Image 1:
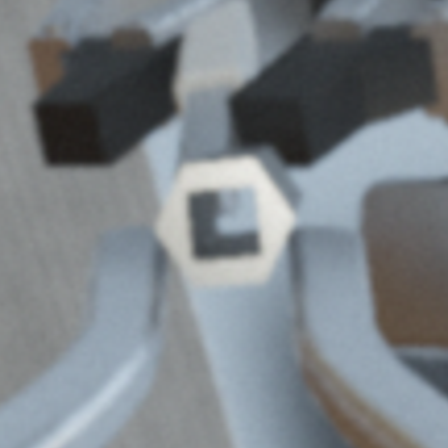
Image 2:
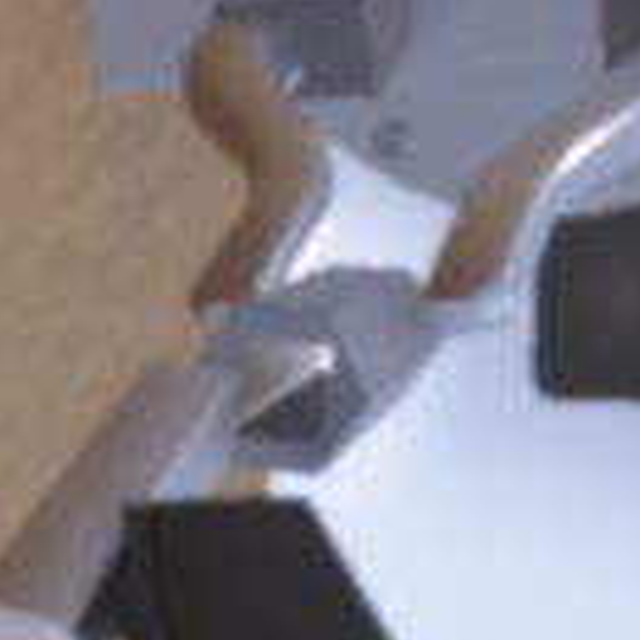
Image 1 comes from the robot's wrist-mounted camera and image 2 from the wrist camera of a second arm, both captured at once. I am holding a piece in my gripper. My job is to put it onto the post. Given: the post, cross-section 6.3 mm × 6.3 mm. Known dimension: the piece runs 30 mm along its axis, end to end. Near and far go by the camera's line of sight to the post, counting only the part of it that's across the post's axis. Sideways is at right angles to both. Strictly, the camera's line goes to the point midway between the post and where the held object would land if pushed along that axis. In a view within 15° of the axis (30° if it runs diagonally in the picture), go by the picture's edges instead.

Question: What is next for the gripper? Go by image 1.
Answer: Tilt the piece's rear end 4° to the right and 18° away from the viewer, pivoting on its leading end. Roll it 4° anticlockwise, as seen from its rear end. Move the piece 5 mm to the left and 1 mm away from the viewer. Then guide it straight on.
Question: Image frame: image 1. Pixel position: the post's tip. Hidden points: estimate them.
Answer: (205, 198)
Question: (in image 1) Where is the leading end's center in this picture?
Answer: (245, 200)
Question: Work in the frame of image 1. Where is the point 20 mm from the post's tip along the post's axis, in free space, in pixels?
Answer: (199, 272)
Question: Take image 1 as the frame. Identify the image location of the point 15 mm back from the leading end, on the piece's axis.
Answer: (235, 211)
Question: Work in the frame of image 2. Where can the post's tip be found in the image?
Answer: (199, 397)
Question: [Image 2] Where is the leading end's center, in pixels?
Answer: (277, 391)
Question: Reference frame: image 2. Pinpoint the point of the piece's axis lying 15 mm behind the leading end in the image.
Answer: (326, 359)
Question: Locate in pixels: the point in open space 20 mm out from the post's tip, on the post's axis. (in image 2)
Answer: (283, 277)
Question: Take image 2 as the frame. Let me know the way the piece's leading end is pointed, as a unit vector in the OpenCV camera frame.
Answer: [-0.43, 0.24, -0.87]
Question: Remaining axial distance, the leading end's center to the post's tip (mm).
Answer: 3 mm
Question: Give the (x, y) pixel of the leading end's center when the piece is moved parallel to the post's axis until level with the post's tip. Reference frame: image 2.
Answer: (266, 408)
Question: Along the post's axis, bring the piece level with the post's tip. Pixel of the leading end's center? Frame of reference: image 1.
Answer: (246, 192)
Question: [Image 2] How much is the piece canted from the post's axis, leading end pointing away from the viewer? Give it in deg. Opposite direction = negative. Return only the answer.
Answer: -17
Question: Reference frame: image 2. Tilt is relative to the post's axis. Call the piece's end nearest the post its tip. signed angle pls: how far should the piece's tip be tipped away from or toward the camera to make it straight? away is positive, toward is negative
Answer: +17°
